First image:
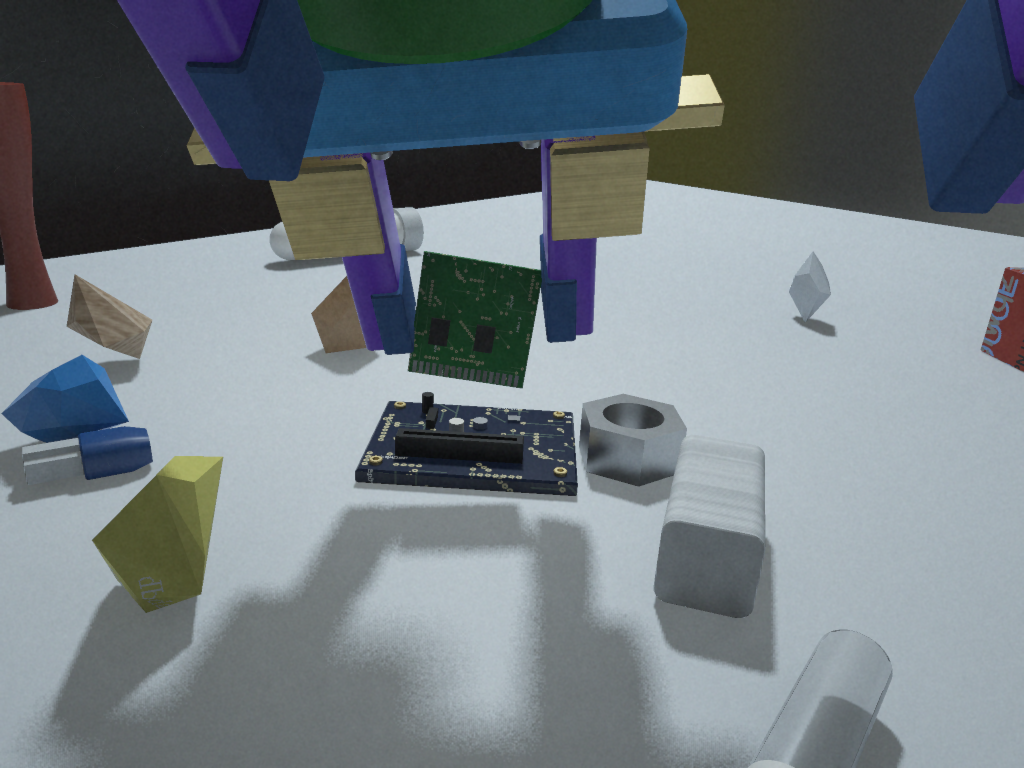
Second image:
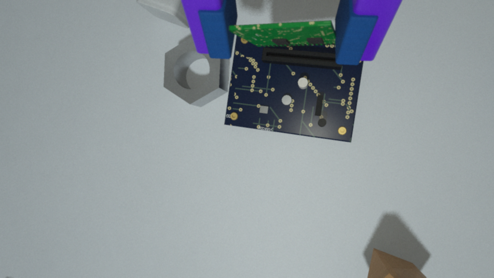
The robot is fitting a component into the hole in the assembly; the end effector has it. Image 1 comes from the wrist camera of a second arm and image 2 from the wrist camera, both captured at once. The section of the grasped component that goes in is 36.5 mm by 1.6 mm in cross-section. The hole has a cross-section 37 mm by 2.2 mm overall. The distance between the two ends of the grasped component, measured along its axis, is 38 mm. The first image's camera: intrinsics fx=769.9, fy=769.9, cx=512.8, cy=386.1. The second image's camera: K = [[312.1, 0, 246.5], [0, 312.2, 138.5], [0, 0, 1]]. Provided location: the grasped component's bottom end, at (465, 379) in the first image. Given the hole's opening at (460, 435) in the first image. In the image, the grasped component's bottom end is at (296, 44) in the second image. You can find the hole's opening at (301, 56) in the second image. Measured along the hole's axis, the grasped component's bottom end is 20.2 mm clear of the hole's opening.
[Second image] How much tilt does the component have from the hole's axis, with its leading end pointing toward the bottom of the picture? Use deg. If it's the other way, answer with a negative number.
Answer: -6
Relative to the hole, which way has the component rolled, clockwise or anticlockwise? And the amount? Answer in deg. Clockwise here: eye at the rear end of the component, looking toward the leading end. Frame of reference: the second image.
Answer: Anticlockwise, 5°
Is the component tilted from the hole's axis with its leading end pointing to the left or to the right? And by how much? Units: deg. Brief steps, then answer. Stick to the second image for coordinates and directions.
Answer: Leading end at (296, 44)
30 mm back along its center line: (281, 30)
If it were straight, that would be at (292, 19)
The difference has a component of 10.9 px to the left
At about 2.78 px/mm, that's 10.9 / 2.78 = 3.9 mm
Its rear end leans asin(3.9 / 30) = 7° that way, so its leading end points to the right
Answer: Right, 7°
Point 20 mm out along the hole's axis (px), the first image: (461, 379)
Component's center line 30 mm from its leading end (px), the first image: (480, 285)
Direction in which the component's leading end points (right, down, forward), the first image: [-0.17, 0.95, 0.27]
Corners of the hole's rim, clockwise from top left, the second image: (266, 51), (338, 58), (337, 62), (266, 55)
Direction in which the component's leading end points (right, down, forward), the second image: [0.34, -0.11, 0.93]
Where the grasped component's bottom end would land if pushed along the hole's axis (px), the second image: (299, 55)
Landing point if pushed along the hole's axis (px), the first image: (463, 437)
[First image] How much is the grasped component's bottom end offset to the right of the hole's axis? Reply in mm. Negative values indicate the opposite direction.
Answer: 1.2
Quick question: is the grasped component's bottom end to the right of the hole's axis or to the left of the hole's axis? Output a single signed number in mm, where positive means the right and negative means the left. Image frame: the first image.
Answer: 1.2
